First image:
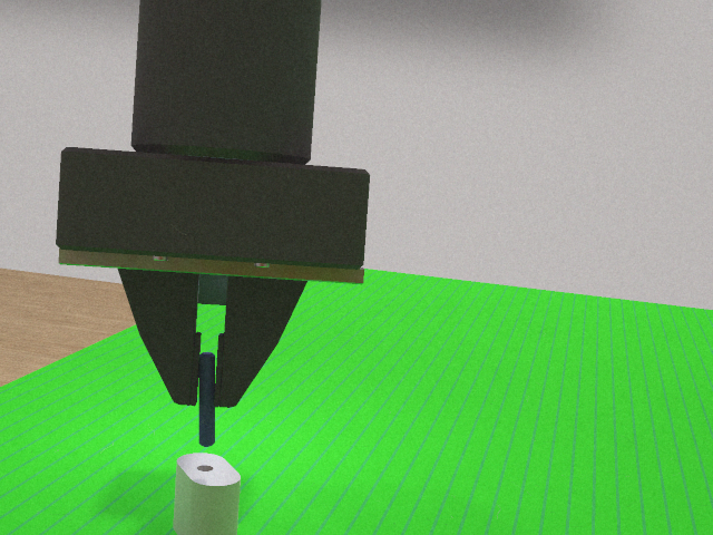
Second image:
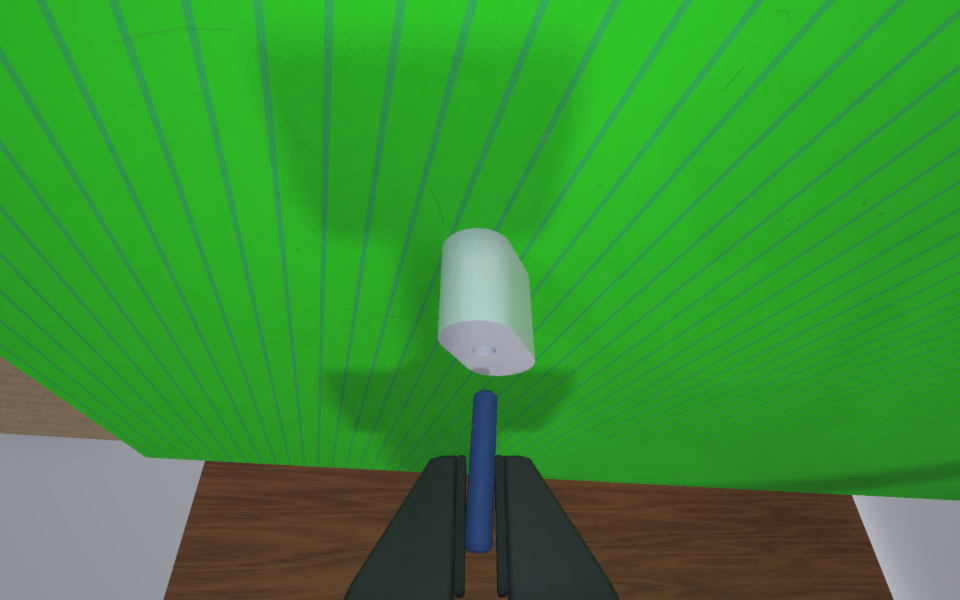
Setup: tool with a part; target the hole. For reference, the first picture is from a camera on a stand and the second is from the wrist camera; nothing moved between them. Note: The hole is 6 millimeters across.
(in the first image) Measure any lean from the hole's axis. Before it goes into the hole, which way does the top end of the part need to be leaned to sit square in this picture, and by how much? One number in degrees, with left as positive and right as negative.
-3.2°
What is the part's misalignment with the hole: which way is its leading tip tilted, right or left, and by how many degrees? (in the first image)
Right, 3.2 degrees
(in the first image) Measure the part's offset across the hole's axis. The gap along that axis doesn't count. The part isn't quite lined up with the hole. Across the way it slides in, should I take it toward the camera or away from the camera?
away
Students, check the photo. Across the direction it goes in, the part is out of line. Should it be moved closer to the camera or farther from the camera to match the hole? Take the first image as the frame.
Farther
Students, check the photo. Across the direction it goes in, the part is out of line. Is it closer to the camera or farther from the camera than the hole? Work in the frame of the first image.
Closer
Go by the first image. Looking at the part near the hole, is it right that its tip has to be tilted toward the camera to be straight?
No
